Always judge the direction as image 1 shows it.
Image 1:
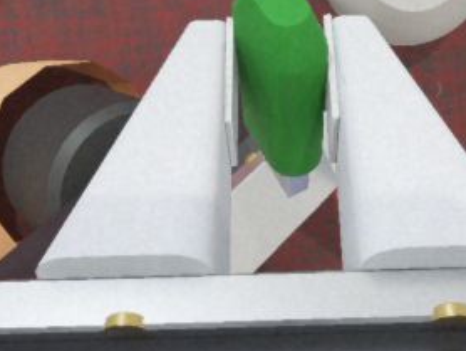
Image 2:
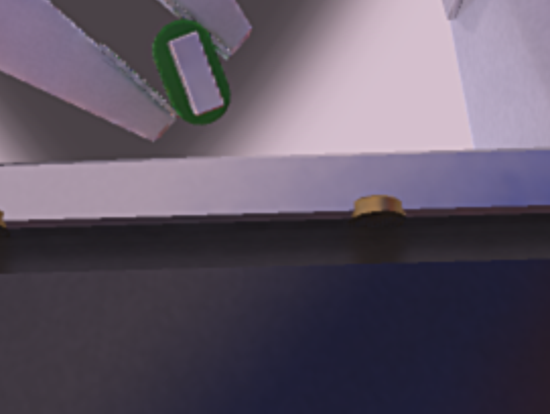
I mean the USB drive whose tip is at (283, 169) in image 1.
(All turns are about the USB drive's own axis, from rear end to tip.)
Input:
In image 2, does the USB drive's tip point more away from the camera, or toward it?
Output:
Toward
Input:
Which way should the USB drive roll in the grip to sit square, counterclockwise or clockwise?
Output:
Clockwise
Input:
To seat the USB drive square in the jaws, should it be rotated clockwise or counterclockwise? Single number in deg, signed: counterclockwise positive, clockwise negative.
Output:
-27.9
